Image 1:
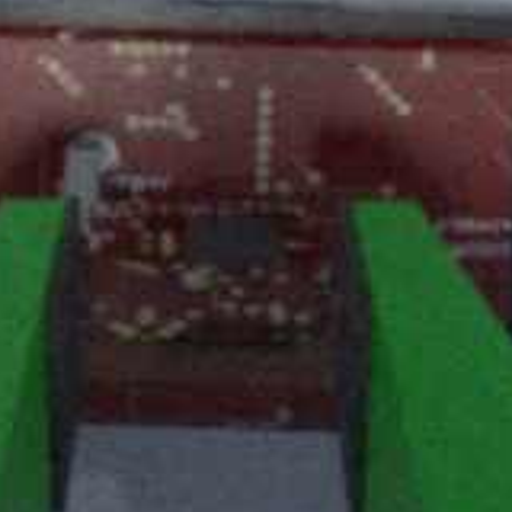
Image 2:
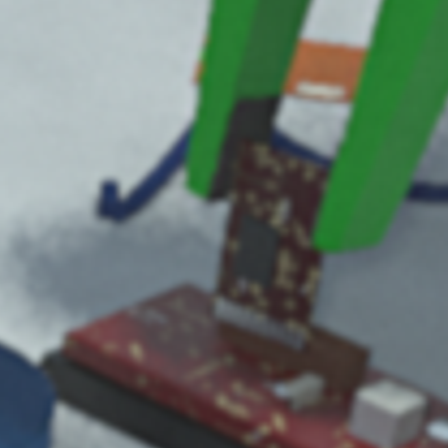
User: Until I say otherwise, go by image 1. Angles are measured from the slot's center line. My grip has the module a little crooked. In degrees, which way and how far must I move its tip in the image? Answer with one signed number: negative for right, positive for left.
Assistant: -2.2°
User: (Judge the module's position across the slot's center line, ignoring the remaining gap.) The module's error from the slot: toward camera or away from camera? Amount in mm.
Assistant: Toward camera, 14.1 mm.
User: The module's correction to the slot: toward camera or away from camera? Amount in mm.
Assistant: Away from camera, 14.1 mm.
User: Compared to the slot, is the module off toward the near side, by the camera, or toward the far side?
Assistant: Toward the near side, 14.1 mm.
